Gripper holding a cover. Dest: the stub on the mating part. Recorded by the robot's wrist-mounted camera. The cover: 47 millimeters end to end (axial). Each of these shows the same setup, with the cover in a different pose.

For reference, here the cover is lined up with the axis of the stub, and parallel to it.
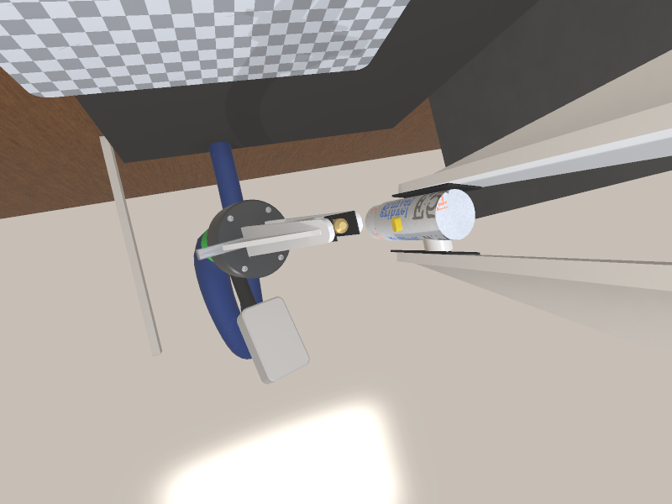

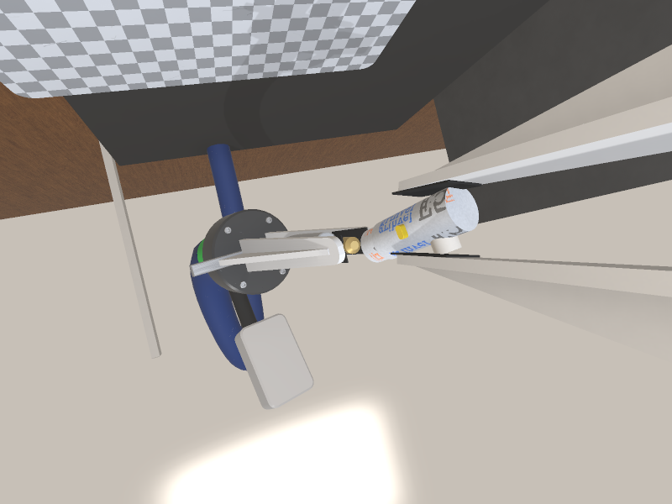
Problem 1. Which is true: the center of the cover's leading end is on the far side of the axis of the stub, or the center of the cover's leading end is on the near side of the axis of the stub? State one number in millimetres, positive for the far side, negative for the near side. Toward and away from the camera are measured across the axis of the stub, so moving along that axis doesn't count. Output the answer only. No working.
2.2
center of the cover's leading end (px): [374, 245]
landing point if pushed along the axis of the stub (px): [358, 245]
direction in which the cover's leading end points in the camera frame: [-0.53, 0.26, 0.81]

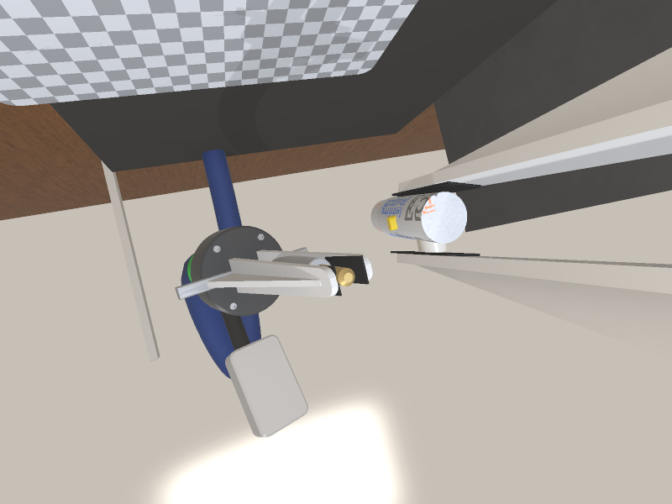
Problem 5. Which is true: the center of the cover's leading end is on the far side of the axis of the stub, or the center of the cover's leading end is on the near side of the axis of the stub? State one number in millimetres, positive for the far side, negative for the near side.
17.2
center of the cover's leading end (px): [386, 216]
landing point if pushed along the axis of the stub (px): [384, 216]
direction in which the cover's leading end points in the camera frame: [-0.26, -0.10, 0.96]

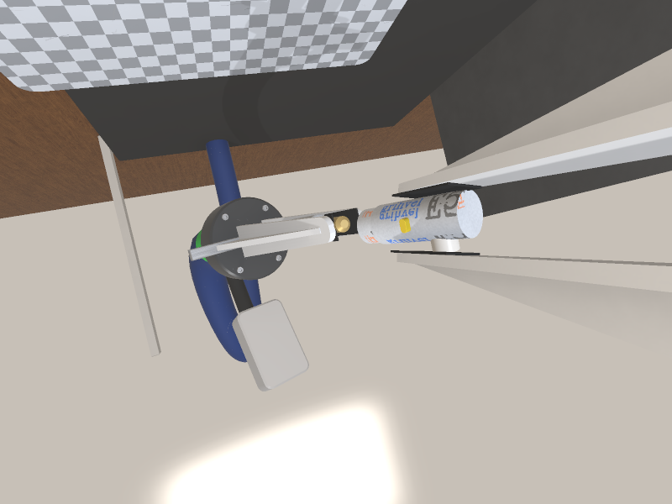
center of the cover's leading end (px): [369, 226]
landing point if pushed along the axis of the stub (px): [344, 228]
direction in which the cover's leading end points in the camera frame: [-0.64, 0.04, 0.76]

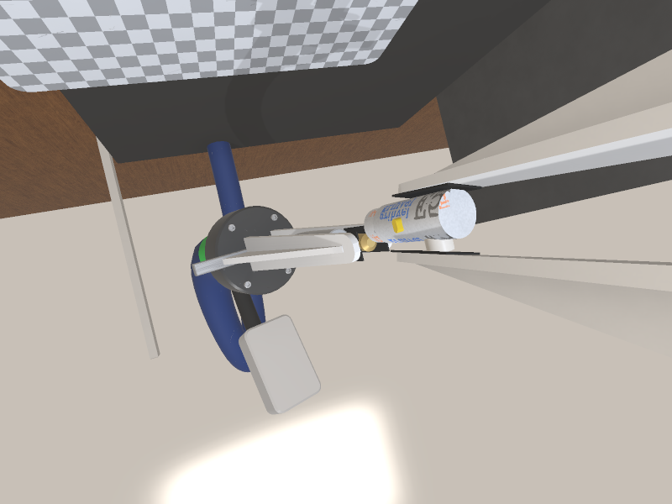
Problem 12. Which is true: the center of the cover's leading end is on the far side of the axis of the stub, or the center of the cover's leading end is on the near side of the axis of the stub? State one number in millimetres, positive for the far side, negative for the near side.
3.6
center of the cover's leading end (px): [378, 225]
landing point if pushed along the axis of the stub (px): [377, 225]
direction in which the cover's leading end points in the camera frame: [-0.44, 0.02, 0.90]

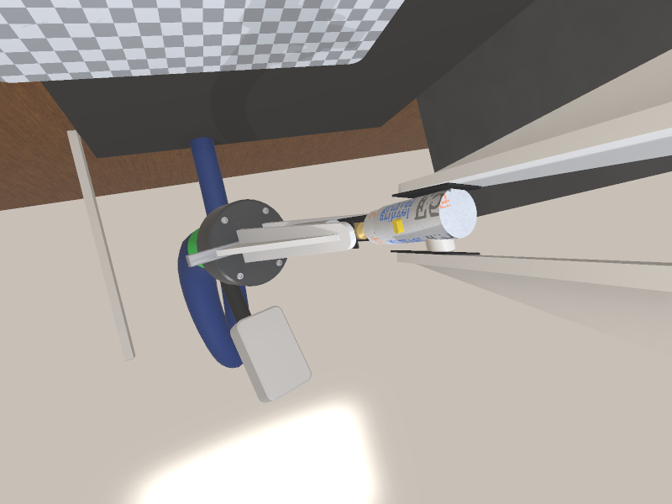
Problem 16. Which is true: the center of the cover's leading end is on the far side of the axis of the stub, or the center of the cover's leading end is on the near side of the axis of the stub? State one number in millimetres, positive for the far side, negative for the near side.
-1.0
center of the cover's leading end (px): [377, 227]
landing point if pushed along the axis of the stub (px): [364, 228]
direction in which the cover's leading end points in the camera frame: [-0.45, 0.04, 0.89]

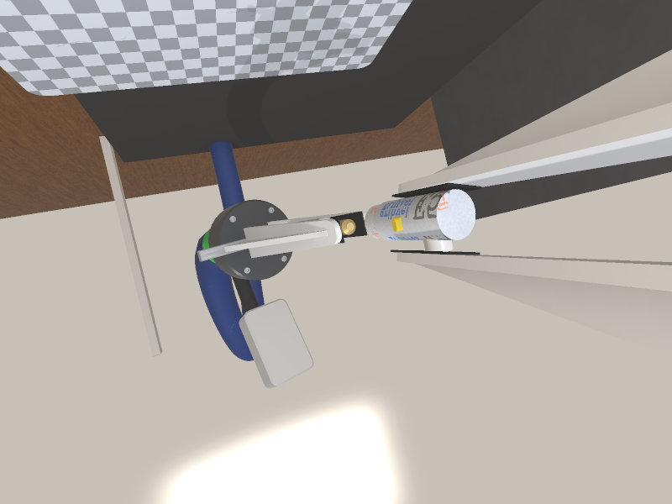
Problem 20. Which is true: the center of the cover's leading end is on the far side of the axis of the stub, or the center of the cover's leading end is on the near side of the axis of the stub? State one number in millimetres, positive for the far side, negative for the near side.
-0.8
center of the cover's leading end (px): [379, 221]
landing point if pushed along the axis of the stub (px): [348, 224]
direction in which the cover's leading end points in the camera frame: [-0.42, -0.03, 0.91]

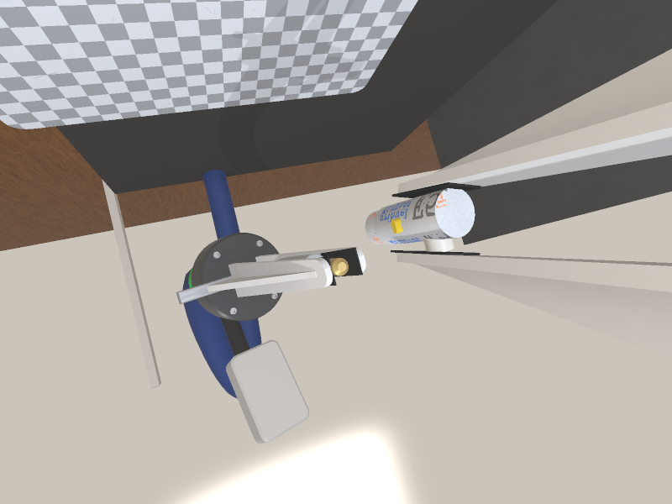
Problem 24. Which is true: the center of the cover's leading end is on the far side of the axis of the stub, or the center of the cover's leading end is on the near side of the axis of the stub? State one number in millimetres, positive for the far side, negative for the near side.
15.8
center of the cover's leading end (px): [379, 227]
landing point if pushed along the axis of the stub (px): [369, 229]
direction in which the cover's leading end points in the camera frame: [-0.41, 0.04, 0.91]
